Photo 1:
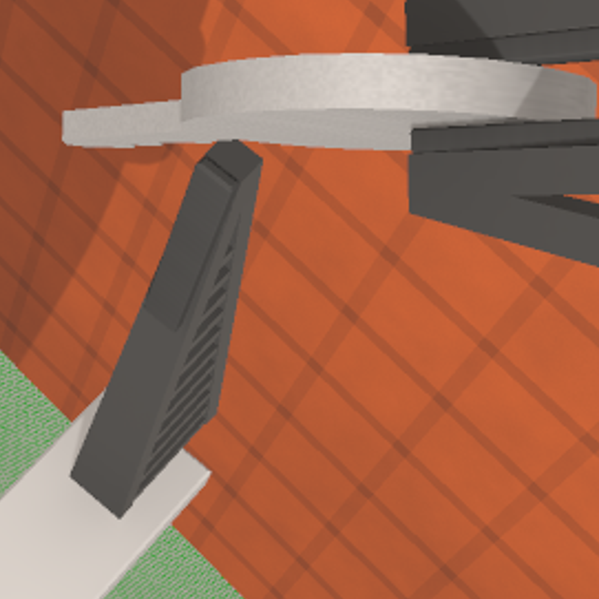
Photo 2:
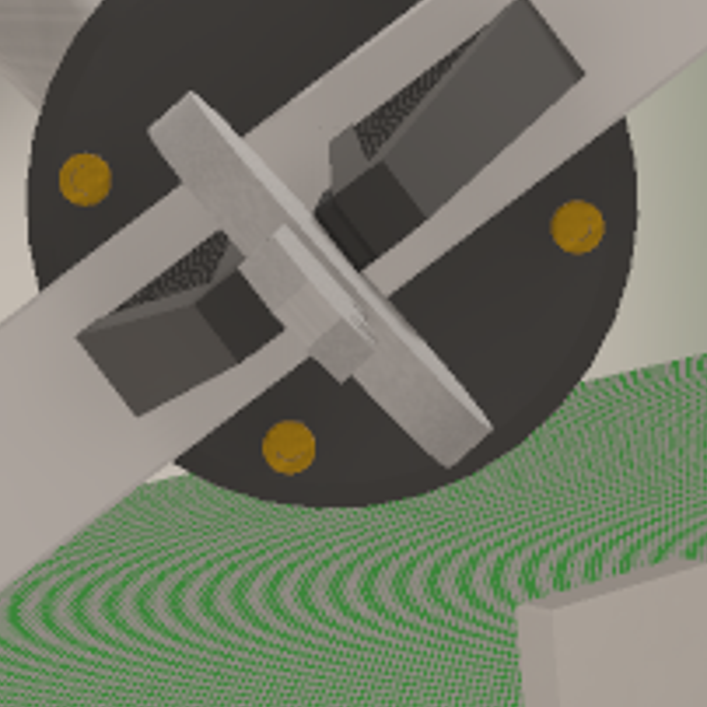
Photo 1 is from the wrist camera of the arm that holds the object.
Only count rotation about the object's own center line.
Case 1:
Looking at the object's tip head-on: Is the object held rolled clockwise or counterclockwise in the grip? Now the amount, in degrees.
4.5 degrees counterclockwise

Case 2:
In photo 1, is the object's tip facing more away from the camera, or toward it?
Away
